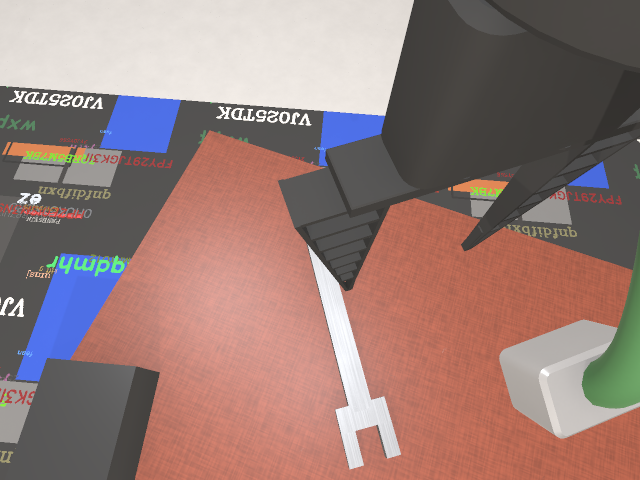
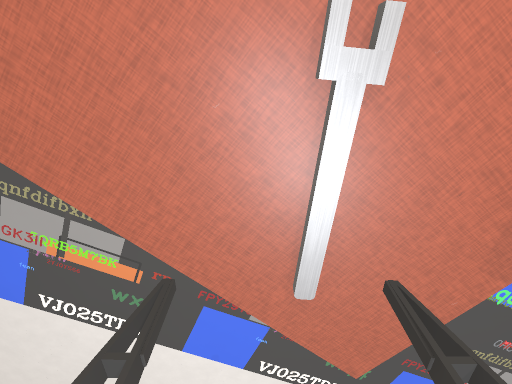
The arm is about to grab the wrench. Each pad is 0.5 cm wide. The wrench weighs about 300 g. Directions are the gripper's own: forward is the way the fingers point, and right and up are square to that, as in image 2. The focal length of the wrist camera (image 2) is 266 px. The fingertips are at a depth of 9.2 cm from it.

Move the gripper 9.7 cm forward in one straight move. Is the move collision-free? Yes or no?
No
